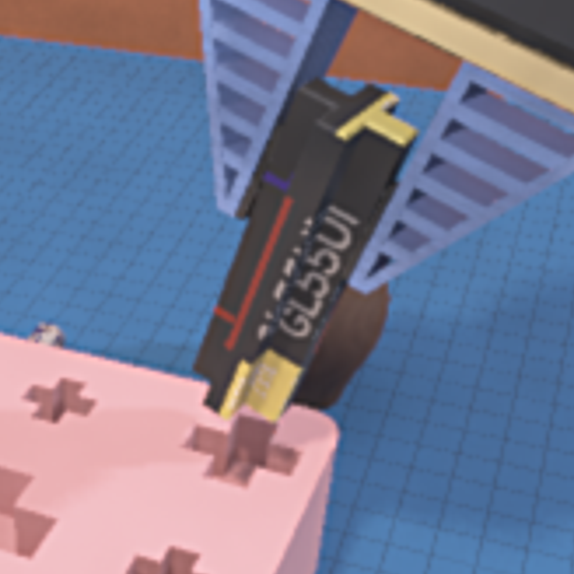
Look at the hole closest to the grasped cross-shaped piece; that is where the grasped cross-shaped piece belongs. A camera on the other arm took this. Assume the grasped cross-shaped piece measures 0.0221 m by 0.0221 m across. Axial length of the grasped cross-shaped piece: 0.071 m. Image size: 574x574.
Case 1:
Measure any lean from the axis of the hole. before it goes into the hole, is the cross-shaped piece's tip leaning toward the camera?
no
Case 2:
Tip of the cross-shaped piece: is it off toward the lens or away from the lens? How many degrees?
Away from the lens, 5°
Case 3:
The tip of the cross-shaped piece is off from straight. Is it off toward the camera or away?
away
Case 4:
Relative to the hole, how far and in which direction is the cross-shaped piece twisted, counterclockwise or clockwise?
It's twisted 12° clockwise.
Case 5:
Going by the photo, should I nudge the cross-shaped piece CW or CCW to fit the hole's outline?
Nudge it 12° CCW.
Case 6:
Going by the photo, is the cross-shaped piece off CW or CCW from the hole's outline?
It's off 12° CW.
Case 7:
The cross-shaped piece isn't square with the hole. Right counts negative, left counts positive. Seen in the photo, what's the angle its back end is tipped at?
-13°
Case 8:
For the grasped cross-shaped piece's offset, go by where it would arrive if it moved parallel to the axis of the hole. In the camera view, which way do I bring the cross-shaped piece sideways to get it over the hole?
To the right
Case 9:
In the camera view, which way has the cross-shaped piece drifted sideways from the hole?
To the left
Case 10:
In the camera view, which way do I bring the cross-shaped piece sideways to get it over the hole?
To the right
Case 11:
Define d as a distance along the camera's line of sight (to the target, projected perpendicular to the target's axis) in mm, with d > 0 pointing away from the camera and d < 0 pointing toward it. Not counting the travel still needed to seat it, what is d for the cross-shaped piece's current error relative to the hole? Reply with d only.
2.3
